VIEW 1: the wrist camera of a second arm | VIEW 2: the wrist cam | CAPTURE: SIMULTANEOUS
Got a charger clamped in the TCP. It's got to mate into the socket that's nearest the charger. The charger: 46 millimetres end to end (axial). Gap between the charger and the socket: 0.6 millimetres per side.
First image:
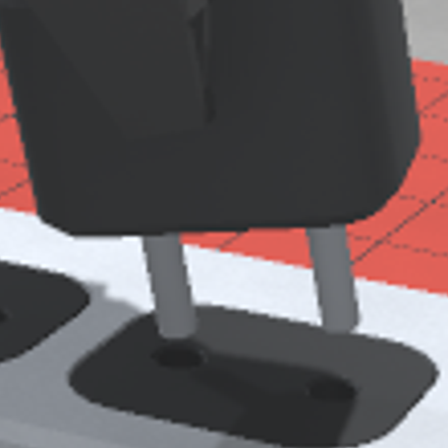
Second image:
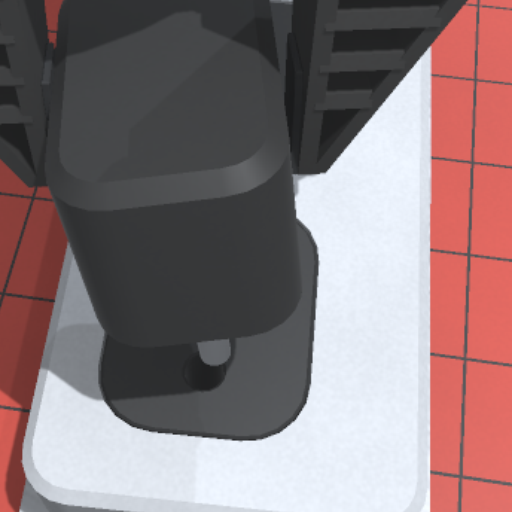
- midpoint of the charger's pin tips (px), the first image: x=260, y=330
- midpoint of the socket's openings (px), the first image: x=255, y=372
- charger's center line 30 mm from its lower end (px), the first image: x=214, y=83
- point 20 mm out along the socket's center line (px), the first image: x=260, y=207
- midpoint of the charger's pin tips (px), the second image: x=212, y=299
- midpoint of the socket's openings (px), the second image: x=211, y=311
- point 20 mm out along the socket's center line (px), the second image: x=207, y=247
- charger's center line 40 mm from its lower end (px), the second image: x=170, y=97
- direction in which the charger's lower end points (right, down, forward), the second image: [0.11, 0.65, 0.75]
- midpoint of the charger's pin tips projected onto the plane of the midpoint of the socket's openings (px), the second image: x=213, y=314
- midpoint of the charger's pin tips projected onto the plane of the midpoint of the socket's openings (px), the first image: x=259, y=372

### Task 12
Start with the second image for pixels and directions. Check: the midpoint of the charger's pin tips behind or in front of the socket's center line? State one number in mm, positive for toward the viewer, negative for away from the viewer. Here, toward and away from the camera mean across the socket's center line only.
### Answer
0.4

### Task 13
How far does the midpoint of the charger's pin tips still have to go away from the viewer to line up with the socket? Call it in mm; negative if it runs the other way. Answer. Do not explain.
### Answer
0.4

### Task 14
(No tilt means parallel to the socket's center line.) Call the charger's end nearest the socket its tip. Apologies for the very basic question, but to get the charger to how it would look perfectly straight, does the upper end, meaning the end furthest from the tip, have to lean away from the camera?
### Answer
No

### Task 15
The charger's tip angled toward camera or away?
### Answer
toward

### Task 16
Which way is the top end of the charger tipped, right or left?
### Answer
It's tipped left.

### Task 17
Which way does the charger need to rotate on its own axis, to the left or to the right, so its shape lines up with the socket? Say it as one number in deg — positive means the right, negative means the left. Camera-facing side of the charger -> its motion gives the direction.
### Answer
-10

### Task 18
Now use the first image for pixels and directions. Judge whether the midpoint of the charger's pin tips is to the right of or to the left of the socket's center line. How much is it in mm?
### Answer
right, 0.4 mm
